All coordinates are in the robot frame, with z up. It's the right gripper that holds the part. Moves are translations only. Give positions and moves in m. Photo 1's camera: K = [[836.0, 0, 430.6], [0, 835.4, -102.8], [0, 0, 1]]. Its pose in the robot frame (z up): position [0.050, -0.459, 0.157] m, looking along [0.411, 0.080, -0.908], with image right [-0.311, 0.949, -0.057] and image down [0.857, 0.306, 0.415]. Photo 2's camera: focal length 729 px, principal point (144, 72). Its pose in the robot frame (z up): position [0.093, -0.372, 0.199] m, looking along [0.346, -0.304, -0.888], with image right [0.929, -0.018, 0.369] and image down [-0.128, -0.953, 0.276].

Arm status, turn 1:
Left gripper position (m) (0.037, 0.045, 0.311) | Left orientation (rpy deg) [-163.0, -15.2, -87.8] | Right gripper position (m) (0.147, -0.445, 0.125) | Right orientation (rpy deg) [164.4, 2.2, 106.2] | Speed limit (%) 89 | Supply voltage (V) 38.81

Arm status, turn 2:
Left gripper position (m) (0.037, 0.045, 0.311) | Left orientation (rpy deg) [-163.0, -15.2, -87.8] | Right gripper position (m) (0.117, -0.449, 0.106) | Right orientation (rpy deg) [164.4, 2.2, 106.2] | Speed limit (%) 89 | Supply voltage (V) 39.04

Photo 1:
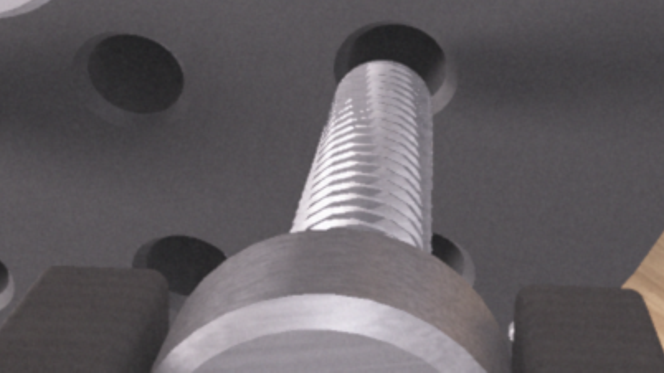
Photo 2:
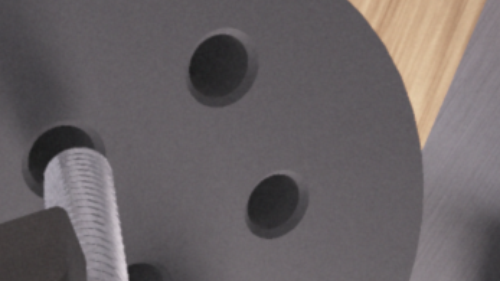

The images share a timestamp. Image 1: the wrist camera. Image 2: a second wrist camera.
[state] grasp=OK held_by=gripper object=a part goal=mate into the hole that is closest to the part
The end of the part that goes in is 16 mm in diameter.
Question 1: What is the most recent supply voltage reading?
39.04 V

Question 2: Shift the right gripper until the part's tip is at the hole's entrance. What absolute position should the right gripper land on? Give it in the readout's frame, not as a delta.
(0.116, -0.448, 0.099)
